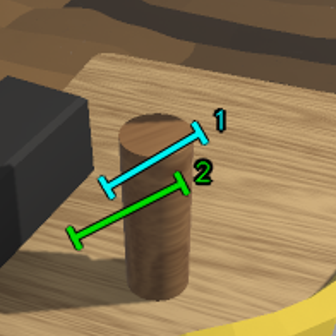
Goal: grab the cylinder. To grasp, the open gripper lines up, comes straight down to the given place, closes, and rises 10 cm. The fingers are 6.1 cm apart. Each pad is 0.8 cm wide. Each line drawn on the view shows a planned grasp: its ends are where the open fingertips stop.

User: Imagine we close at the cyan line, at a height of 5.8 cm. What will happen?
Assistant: A finger catches its edge, and pushes it aside.
